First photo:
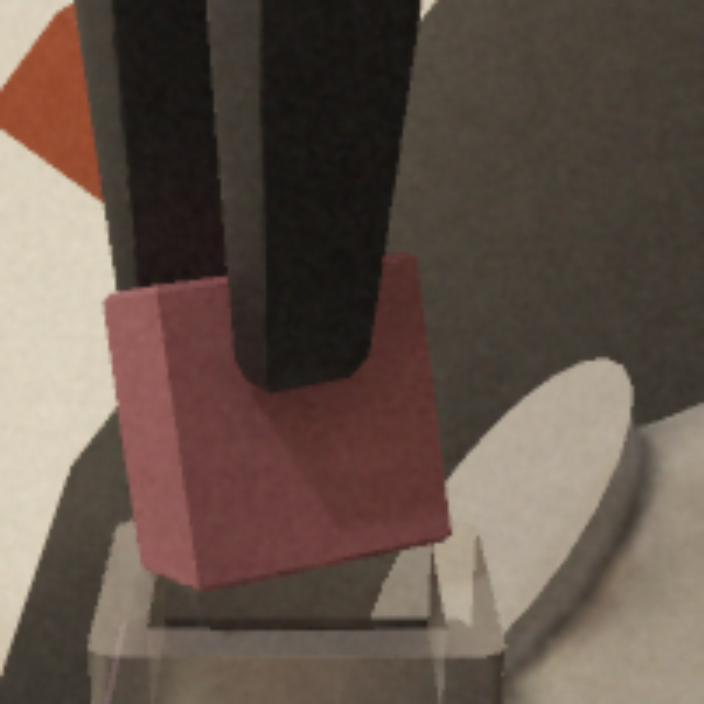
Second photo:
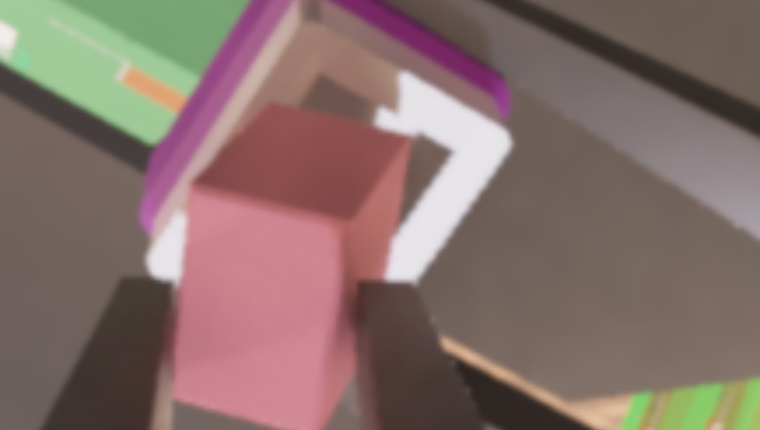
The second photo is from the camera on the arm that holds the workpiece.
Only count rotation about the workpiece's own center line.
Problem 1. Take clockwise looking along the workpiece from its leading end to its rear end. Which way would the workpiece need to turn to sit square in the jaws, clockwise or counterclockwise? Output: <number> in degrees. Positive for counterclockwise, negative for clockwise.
-6.5
